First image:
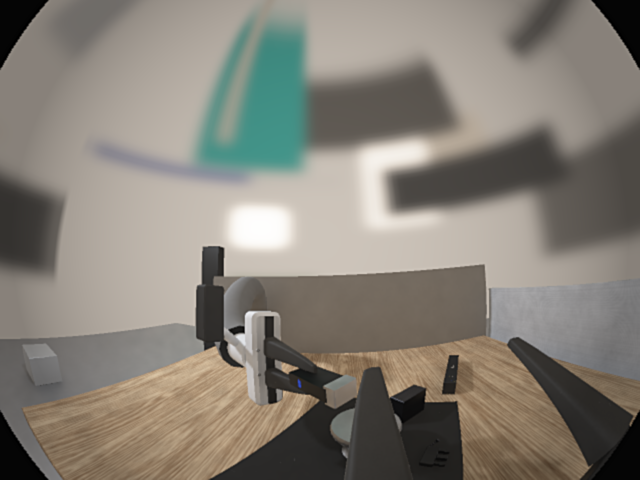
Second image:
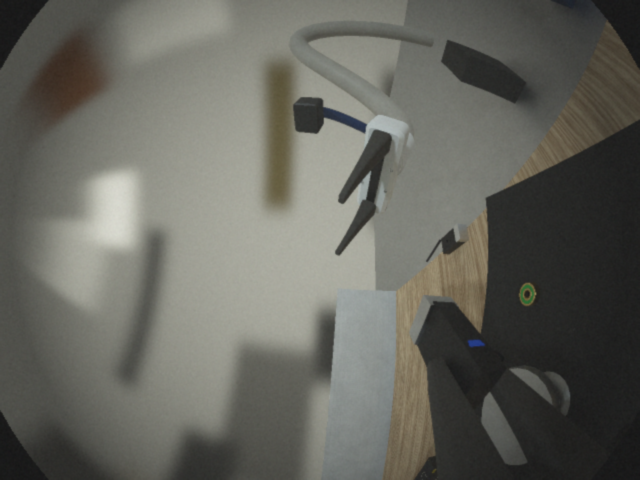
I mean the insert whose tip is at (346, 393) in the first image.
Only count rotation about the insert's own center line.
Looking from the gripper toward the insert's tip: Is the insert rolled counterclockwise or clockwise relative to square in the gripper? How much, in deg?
8 degrees clockwise

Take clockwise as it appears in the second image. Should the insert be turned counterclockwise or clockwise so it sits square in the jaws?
counterclockwise

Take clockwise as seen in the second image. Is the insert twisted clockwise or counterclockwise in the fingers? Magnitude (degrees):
8 degrees clockwise
